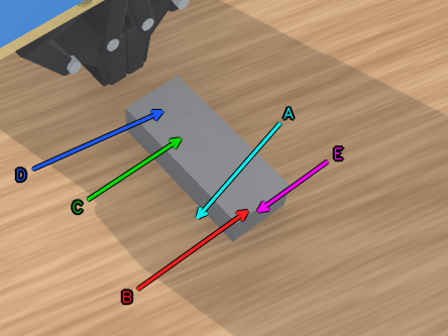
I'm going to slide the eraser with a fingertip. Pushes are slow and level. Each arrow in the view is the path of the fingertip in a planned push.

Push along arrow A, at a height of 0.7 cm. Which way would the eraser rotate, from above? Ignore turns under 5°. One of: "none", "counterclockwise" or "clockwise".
clockwise
